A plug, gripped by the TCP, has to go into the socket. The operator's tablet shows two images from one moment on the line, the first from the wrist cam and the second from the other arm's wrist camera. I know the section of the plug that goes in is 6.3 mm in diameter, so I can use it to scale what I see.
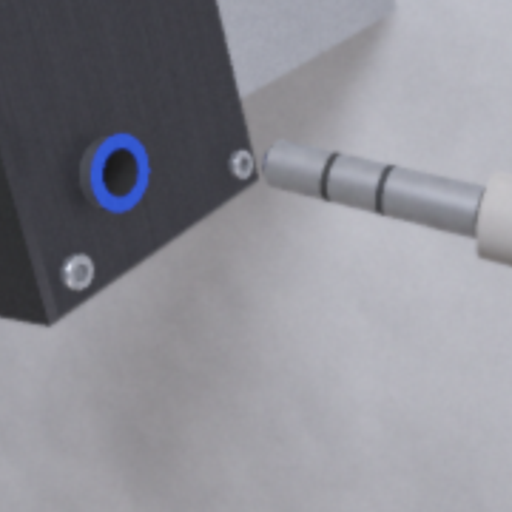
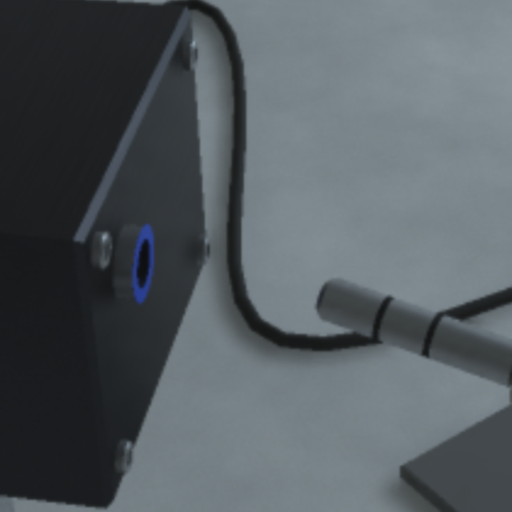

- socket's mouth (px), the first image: (120, 172)
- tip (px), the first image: (270, 161)
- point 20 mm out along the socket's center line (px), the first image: (224, 176)
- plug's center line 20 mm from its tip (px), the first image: (411, 195)
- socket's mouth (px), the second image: (143, 263)
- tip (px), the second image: (322, 296)
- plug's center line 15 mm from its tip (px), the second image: (421, 331)
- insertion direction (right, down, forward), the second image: [-0.98, -0.10, 0.17]
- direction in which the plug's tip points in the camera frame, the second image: [-0.90, -0.32, 0.29]
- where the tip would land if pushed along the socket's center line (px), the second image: (146, 278)
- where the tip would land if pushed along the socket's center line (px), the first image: (134, 158)

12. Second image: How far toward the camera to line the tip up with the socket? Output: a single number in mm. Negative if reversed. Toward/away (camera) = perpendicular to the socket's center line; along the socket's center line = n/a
2.7

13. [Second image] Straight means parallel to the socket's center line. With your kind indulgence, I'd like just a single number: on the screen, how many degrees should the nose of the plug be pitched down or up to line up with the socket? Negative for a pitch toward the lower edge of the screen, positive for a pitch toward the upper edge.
-13°

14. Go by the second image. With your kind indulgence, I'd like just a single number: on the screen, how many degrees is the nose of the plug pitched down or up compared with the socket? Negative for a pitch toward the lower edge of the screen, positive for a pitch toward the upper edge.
+13°

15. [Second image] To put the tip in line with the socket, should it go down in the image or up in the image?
up

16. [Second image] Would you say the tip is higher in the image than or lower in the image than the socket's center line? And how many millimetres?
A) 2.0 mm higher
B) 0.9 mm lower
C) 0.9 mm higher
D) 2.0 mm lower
D

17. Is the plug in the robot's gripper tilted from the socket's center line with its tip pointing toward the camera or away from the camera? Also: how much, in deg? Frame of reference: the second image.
away, 8°

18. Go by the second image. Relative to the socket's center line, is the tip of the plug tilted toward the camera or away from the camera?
away

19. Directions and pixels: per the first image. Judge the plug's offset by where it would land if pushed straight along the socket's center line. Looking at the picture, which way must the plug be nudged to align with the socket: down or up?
Down

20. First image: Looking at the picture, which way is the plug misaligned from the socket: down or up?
Up
